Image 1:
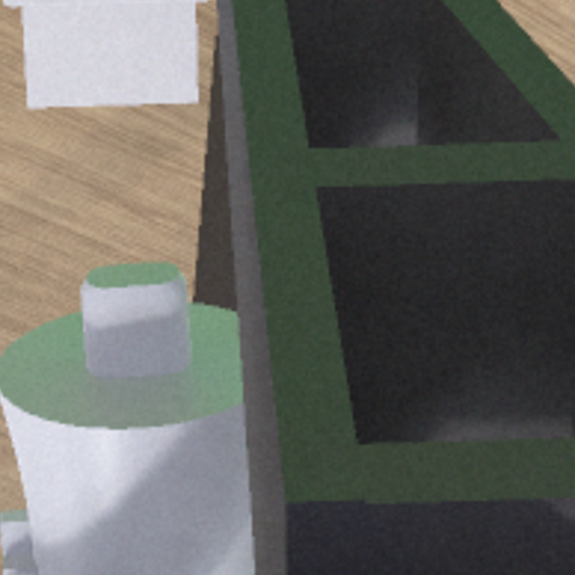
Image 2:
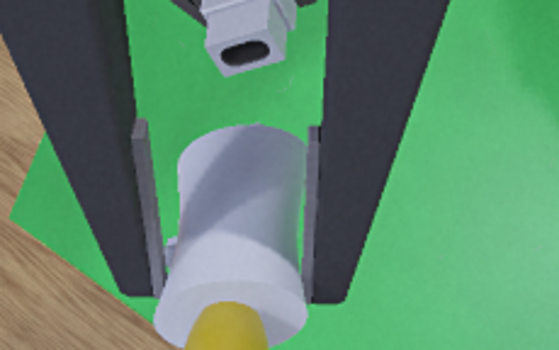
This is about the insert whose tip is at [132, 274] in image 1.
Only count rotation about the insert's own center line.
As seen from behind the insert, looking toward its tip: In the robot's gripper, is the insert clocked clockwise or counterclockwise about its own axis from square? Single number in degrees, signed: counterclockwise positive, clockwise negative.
22
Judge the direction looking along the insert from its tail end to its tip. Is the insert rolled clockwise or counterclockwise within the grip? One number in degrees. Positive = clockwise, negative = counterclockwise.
-22
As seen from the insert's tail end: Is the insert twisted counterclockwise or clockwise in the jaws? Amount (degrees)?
counterclockwise, 22°
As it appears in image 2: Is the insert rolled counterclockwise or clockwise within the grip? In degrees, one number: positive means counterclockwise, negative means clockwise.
22
